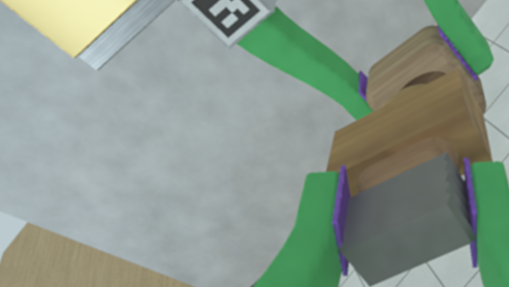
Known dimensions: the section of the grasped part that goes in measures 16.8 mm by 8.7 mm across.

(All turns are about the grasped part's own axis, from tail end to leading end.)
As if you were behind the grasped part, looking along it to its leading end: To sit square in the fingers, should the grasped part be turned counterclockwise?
no
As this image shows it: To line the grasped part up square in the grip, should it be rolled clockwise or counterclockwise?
clockwise
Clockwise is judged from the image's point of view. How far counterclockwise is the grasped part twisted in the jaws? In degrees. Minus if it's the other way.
25
